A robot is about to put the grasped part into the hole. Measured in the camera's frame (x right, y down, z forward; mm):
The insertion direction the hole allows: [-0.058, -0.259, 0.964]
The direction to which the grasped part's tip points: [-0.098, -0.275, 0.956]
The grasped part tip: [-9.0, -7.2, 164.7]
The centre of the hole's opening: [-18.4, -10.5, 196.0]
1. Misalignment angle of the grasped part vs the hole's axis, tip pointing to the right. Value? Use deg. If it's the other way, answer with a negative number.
-2
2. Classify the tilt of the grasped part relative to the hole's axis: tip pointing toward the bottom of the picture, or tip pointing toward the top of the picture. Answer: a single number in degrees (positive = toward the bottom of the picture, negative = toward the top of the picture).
-1
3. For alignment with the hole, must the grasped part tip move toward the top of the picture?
No
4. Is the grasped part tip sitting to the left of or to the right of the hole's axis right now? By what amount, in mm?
Right, 8 mm
